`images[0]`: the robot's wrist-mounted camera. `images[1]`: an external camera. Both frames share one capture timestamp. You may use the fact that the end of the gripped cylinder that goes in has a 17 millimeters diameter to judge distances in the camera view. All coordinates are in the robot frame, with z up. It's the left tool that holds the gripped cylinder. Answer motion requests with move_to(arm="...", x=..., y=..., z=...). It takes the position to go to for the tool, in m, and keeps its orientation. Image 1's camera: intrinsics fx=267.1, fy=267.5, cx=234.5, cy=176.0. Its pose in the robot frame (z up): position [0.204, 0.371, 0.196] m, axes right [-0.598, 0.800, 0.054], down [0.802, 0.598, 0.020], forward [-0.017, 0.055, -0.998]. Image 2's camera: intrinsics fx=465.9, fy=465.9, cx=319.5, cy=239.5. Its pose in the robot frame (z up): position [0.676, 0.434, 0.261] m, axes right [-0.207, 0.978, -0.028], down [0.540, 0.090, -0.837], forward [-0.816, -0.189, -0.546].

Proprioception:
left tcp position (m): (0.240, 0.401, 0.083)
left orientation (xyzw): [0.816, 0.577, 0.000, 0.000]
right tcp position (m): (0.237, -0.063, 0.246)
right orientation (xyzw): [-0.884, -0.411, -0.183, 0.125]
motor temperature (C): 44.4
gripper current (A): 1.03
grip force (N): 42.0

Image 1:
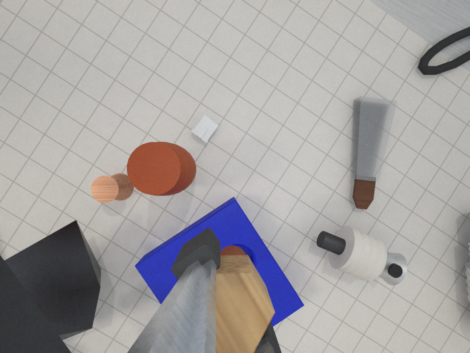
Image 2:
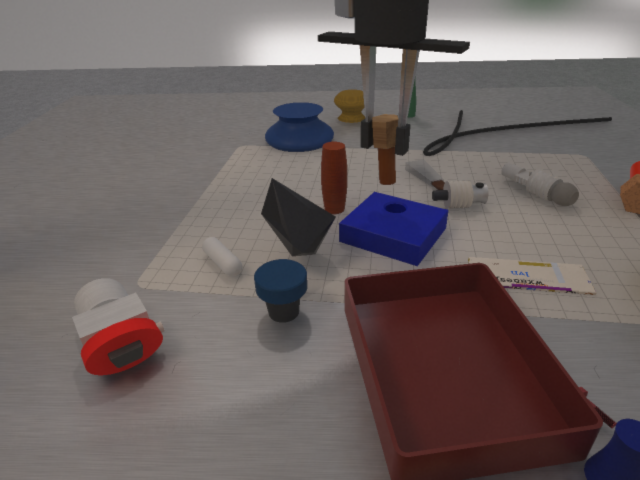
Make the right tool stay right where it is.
move_to(arm="right", x=0.237, y=-0.063, z=0.246)
